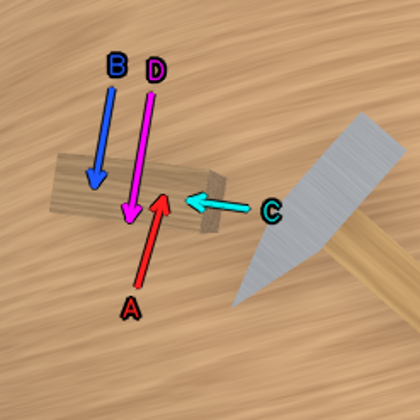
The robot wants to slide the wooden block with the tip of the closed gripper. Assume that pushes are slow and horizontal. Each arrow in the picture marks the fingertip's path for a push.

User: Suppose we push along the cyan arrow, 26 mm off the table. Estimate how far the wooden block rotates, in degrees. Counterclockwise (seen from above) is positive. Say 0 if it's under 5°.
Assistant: 0

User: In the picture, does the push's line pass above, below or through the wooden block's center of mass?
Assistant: Through it

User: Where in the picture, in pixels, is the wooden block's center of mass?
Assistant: (139, 193)

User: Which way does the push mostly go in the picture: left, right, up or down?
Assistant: left

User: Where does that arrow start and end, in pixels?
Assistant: From (247, 208) to (189, 200)
